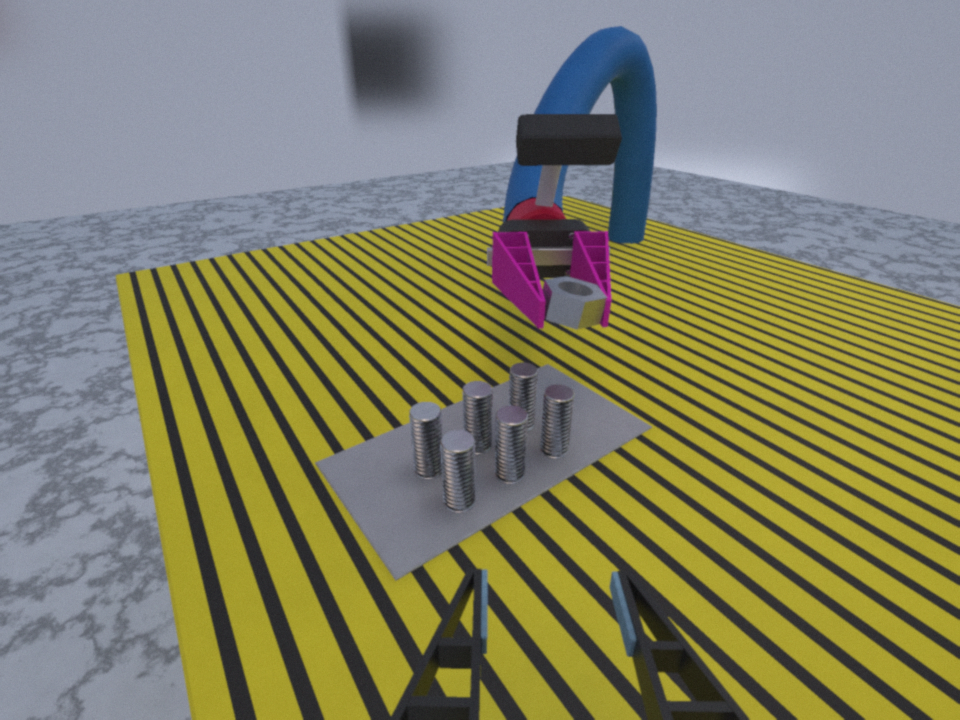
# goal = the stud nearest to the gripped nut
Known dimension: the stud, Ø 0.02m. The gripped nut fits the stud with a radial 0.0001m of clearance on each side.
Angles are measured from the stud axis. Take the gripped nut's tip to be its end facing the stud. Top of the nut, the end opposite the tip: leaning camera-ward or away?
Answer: Away

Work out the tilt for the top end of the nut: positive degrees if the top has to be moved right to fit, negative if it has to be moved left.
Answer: -9°

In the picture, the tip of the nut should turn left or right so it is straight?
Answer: right
